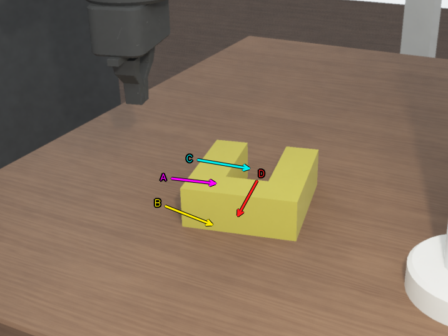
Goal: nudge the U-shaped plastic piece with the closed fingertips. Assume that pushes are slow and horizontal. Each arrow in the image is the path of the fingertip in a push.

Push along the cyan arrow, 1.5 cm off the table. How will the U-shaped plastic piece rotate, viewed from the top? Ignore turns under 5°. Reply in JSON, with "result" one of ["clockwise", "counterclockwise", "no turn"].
{"result": "clockwise"}
